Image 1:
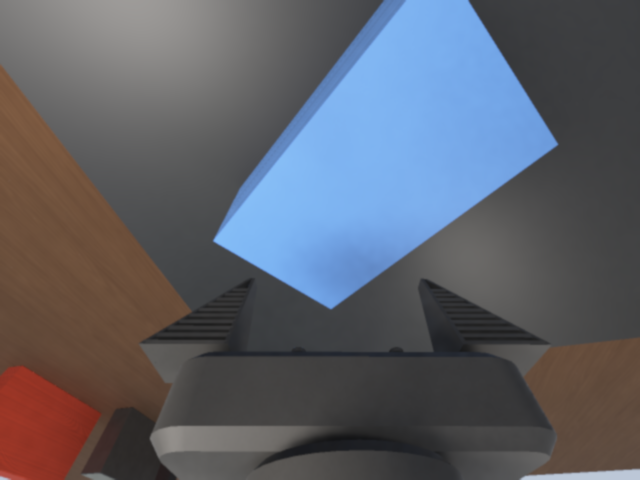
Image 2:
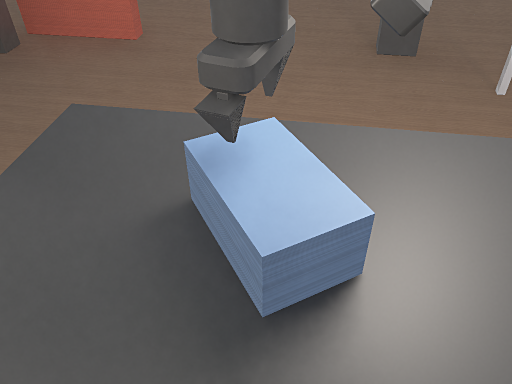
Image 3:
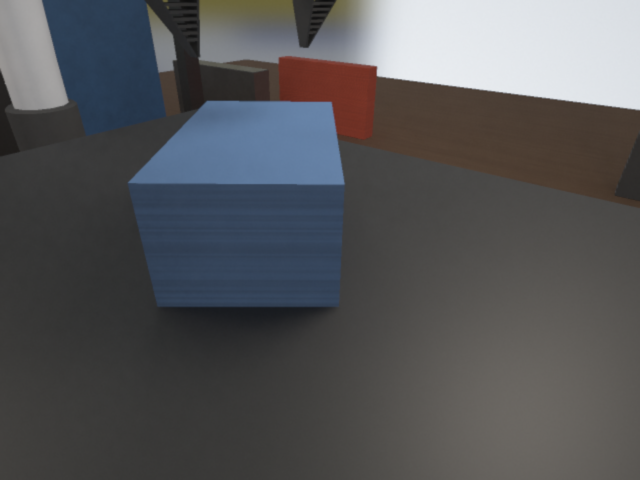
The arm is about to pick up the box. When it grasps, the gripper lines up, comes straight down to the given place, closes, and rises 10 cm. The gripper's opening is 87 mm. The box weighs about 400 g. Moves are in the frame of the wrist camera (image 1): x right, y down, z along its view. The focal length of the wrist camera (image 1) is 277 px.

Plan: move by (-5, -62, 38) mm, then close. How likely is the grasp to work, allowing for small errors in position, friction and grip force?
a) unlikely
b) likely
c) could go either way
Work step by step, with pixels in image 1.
Open fingertips: (261, 181) and (391, 182)
Their height above the table: 59 mm
Way in: a finger hits the box at (404, 191).
Answer: a

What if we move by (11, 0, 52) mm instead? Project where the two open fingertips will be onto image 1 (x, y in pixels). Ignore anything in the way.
(288, 271) and (408, 272)

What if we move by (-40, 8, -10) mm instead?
(171, 301) and (346, 302)

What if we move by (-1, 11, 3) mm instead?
(254, 302) and (414, 302)
